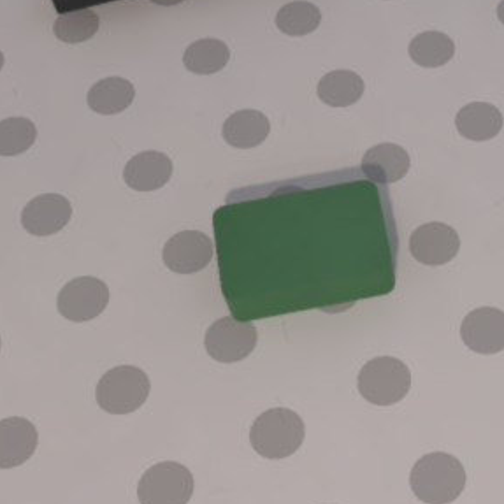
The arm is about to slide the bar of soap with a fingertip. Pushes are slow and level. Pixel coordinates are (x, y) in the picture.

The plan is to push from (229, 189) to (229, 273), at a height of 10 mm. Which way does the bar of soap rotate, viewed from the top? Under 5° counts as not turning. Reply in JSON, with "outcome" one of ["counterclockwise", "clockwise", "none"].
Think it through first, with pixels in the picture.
In the picture, it goes mostly down.
The center of mass is at (304, 250).
The push's line passes left of the center of mass.
Pushing down, left of the center of mass, turns it counterclockwise.
Answer: {"outcome": "counterclockwise"}
